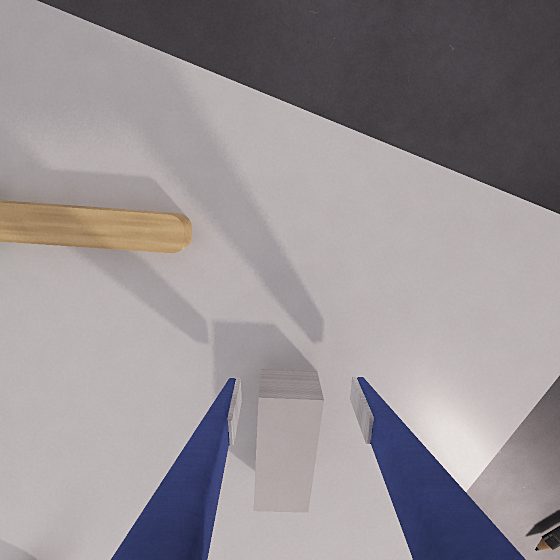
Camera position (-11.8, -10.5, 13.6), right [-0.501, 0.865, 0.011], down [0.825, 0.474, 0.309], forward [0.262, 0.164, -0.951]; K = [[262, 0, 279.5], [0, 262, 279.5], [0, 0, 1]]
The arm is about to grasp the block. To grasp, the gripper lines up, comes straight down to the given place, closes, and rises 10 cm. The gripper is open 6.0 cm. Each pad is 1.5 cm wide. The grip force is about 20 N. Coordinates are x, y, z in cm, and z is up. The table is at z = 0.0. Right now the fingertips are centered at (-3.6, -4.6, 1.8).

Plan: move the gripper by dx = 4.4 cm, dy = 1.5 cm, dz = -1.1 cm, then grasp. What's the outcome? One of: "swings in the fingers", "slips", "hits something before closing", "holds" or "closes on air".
holds

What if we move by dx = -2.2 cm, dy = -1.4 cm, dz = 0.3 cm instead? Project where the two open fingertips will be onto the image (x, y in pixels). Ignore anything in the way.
(235, 349) and (354, 348)

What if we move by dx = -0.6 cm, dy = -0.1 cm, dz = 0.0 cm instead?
(244, 379) and (355, 378)
